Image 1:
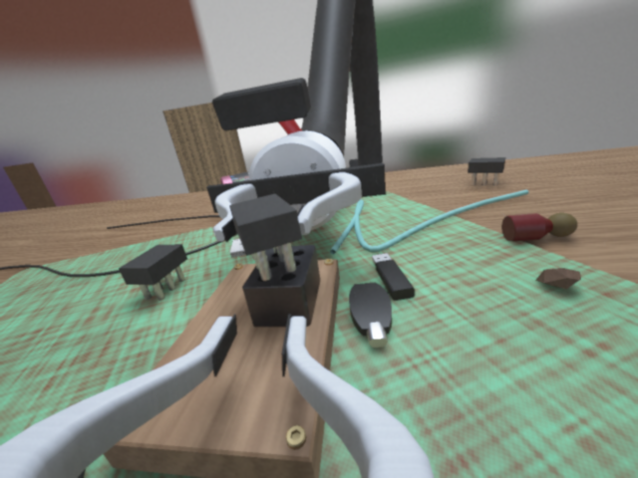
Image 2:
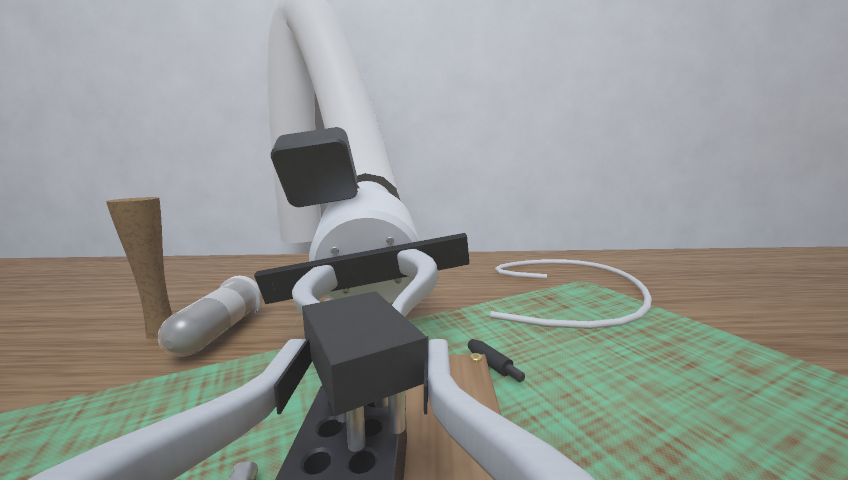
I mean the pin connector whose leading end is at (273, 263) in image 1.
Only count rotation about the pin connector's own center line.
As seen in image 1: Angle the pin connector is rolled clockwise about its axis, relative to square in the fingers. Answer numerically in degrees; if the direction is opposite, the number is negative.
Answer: -30.2
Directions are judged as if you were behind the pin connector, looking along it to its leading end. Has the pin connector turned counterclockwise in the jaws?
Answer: yes
